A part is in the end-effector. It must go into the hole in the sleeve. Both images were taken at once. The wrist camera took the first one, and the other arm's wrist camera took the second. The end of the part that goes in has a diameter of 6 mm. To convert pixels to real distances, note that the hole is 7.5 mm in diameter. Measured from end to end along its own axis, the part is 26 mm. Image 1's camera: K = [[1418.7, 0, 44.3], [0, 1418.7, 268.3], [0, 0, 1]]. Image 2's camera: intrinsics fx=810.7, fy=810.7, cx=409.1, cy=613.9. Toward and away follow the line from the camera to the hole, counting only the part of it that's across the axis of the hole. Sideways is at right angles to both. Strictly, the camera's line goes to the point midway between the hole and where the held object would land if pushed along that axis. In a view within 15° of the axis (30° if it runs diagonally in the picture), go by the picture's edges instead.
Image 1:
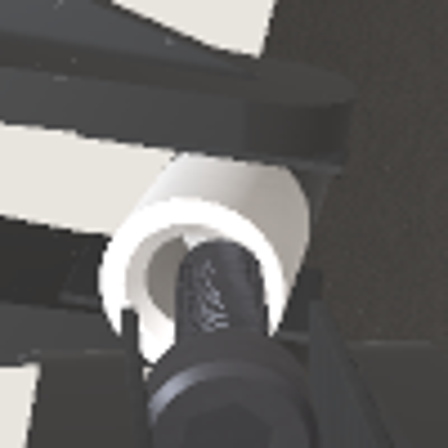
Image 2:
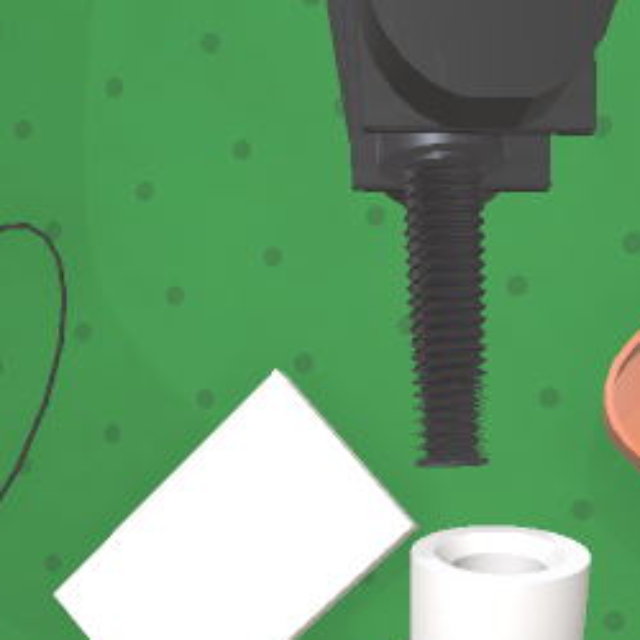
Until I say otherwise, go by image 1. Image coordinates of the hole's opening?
(190, 288)
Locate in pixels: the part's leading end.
(219, 277)
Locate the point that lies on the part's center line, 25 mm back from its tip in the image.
(228, 437)
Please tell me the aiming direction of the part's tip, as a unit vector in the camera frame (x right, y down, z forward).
[0.10, -0.33, 0.94]
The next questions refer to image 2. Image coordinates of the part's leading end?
(452, 465)
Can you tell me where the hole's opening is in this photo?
(499, 551)
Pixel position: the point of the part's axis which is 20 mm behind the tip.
(443, 183)
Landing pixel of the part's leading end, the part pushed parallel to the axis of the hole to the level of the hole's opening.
(450, 540)
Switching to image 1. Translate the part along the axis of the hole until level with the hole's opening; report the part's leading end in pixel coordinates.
(234, 248)
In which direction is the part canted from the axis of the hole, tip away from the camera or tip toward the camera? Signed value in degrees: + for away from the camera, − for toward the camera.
5.8
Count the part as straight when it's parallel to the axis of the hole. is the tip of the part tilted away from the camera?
yes
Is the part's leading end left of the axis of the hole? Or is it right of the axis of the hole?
right
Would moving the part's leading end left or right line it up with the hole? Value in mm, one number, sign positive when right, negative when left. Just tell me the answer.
-1.4
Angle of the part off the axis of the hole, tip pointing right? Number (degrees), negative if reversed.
-9.4
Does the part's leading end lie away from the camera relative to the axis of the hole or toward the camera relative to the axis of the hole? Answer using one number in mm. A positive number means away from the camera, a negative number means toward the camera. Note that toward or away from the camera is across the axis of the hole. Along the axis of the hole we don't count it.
-4.4
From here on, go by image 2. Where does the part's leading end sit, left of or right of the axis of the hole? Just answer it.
left
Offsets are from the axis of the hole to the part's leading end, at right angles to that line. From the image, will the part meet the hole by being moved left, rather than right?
No
